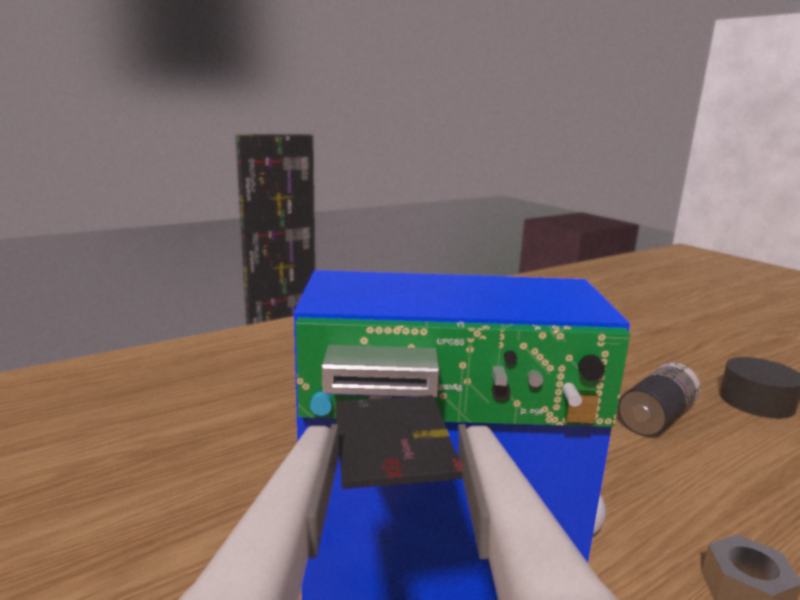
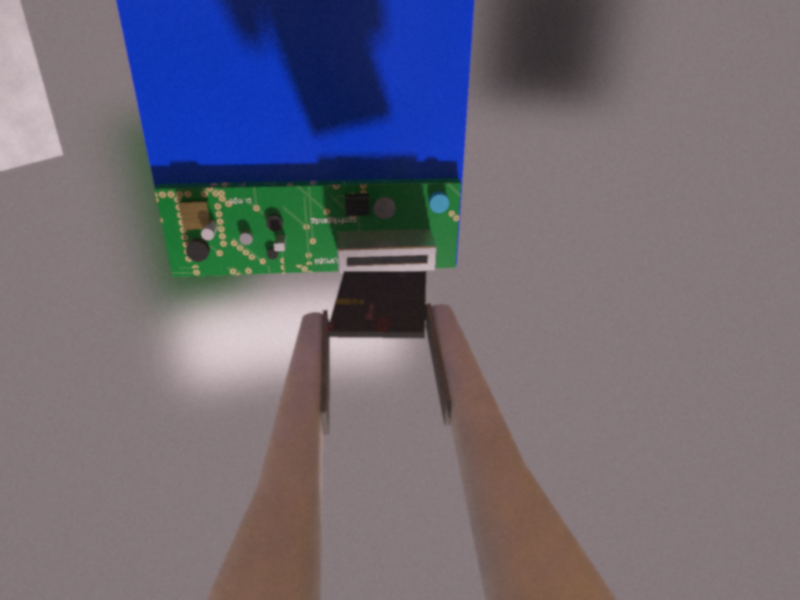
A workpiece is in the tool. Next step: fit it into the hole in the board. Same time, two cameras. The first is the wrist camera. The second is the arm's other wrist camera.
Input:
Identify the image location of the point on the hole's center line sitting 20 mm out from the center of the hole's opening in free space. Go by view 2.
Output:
(392, 292)
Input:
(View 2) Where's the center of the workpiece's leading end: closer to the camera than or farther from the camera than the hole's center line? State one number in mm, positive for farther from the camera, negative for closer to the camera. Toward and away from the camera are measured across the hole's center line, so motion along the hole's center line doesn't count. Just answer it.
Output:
-1
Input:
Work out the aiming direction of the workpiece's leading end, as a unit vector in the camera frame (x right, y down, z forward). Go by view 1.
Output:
[-0.14, -0.32, 0.94]
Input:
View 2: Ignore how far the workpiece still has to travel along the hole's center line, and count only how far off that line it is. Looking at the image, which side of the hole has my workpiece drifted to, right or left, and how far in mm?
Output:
Left, 1 mm
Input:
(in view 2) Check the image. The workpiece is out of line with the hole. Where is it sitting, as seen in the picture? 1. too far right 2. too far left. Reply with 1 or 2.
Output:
2
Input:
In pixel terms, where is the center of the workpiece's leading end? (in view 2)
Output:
(385, 273)
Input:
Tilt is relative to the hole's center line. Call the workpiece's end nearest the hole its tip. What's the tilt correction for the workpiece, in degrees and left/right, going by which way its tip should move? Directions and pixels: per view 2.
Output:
8° left
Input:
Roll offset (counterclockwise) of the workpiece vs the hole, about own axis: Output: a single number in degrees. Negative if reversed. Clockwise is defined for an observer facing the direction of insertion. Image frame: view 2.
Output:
2
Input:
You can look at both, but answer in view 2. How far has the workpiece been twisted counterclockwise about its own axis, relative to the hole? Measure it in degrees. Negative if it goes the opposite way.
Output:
2
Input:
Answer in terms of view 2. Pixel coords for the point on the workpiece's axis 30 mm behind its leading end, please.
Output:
(376, 330)
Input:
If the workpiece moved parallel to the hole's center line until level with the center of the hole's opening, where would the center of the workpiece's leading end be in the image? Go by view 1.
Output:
(385, 383)
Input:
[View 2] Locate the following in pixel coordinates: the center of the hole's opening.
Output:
(387, 260)
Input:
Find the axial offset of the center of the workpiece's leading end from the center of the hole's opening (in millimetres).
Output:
10 mm
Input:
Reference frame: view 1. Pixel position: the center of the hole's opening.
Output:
(380, 382)
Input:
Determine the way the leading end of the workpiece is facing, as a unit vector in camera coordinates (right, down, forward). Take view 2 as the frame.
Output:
[0.05, -0.51, 0.86]
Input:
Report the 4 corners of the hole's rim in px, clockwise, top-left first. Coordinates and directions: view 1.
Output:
(332, 375), (427, 378), (427, 388), (332, 385)
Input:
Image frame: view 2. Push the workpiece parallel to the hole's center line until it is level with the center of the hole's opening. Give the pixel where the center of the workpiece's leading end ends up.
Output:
(382, 259)
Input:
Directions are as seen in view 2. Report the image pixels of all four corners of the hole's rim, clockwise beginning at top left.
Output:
(346, 257), (427, 255), (427, 263), (347, 265)
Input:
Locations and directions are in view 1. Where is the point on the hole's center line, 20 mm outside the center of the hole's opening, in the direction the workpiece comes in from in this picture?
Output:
(377, 422)
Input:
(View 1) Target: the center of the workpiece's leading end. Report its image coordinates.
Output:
(384, 401)
